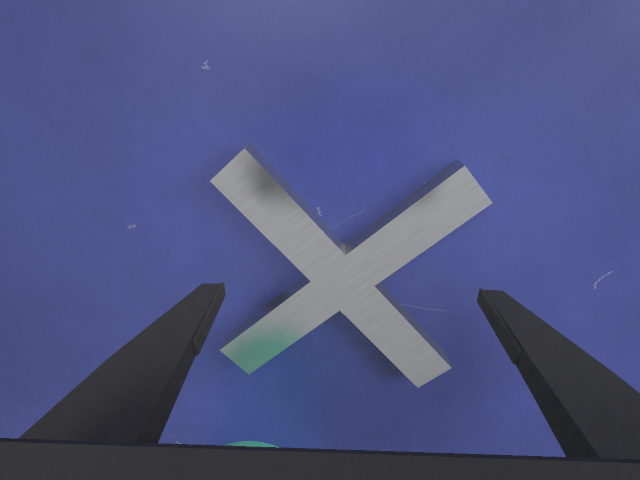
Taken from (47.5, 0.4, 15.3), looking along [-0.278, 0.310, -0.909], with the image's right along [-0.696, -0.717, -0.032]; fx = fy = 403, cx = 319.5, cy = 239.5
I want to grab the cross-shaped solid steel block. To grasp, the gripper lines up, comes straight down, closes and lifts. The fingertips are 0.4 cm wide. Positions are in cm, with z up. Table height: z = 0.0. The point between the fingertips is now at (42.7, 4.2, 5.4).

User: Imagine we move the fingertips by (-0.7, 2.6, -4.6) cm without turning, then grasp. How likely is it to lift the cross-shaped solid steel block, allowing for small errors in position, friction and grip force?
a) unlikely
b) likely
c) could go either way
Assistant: c

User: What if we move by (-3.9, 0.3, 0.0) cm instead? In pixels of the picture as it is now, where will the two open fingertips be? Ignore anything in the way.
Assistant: (314, 372) and (544, 379)

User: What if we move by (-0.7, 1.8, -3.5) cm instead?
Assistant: (230, 281) and (419, 285)

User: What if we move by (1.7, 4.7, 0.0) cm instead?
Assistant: (86, 343) and (316, 349)
